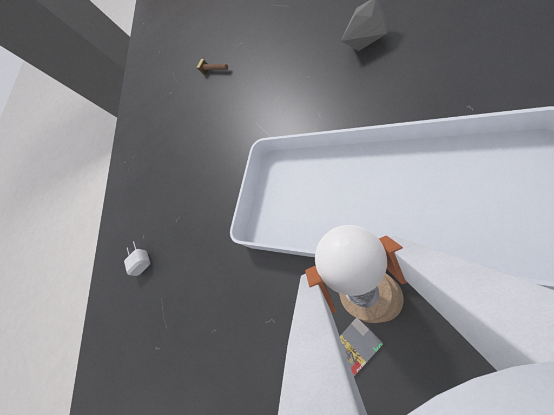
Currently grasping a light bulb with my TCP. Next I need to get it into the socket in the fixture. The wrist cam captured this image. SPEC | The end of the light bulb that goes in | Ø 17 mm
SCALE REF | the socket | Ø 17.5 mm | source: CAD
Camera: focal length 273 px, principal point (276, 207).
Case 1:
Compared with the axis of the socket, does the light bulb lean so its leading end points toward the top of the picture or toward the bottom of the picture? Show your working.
Leading end at (359, 290)
50 mm back along its center line: (345, 245)
If it were straight, that would be at (332, 282)
The difference has a component of 37.1 px toward the top of the picture
At about 2.32 px/mm, that's 37.1 / 2.32 = 16.0 mm
Its tail end leans asin(16.0 / 50) = 19° that way, so its leading end points toward the bottom of the picture
=> down
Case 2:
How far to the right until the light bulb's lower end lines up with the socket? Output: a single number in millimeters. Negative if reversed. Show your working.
Leading end at (359, 290), socket at (364, 292)
Gap along the axis ≈ 11.5 mm
Pushed straight in, it lands at (364, 292)
Its miss has a component of 0.1 px to the left
Scale that way ≈ 1.68 px/mm
Offset = 0.1 / 1.68 = 0.1 mm
=> +0.1
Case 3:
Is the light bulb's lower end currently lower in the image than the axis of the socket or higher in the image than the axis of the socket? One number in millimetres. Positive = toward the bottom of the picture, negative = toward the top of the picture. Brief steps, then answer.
Leading end at (359, 290), socket at (364, 292)
Gap along the axis ≈ 11.5 mm
Pushed straight in, it lands at (364, 292)
Its miss has a component of 0.3 px toward the top of the picture
Scale that way ≈ 1.73 px/mm
Offset = 0.3 / 1.73 = 0.2 mm
=> -0.2
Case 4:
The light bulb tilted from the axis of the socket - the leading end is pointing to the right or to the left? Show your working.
Leading end at (359, 290)
50 mm back along its center line: (345, 245)
If it were straight, that would be at (332, 282)
The difference has a component of 13.8 px to the right
At about 2.26 px/mm, that's 13.8 / 2.26 = 6.1 mm
Its tail end leans asin(6.1 / 50) = 7° that way, so its leading end points to the left
=> left
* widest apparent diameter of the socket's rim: 31 px
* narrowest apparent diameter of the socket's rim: 28 px
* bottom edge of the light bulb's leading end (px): (360, 304)
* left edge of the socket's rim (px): (349, 293)
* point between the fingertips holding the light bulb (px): (351, 267)
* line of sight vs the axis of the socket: 12 deg
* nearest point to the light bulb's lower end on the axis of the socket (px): (359, 291)
